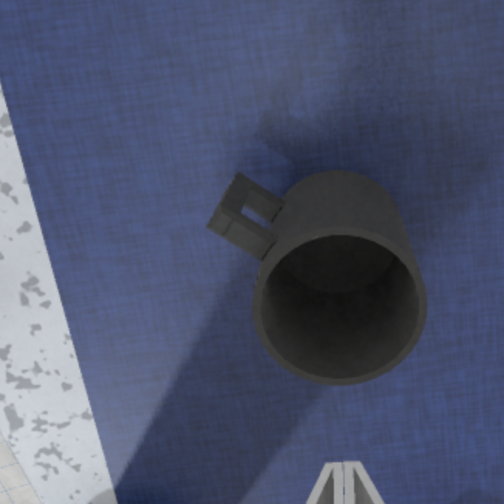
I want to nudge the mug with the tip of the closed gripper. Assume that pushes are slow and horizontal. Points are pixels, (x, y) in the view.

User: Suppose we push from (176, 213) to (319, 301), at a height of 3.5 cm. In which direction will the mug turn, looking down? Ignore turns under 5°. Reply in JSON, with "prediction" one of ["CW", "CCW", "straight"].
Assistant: {"prediction": "CCW"}
